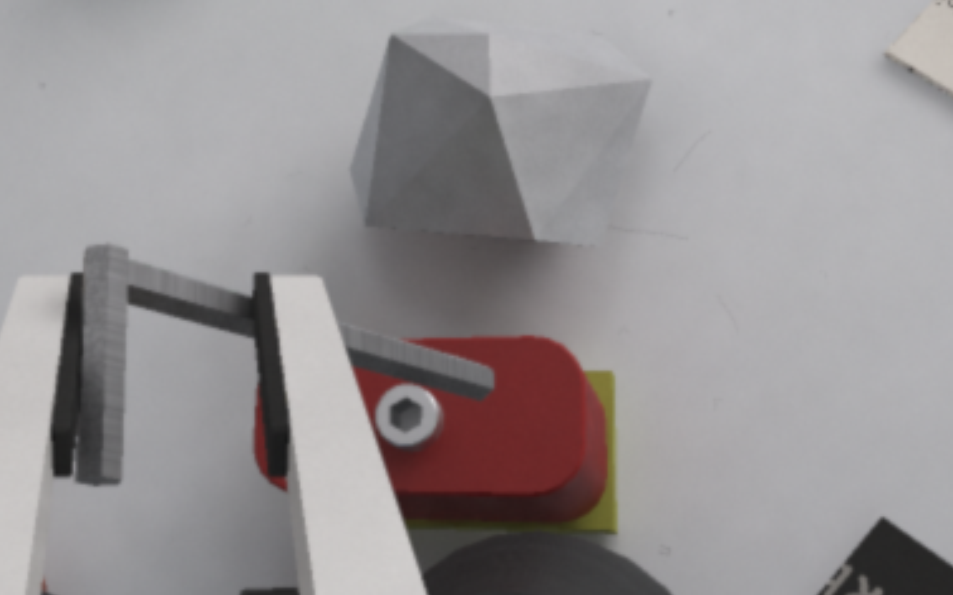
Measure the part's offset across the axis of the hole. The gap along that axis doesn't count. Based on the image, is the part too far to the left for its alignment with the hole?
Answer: No
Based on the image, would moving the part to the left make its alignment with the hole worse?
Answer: No
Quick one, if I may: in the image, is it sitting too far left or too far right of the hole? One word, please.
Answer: right
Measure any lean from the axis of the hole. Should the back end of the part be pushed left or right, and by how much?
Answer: Right, 27°
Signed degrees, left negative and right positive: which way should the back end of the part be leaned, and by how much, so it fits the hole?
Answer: +27°
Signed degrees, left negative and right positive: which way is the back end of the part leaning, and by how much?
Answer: -27°
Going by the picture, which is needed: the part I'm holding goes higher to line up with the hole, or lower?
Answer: higher
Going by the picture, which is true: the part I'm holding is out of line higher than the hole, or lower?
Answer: lower
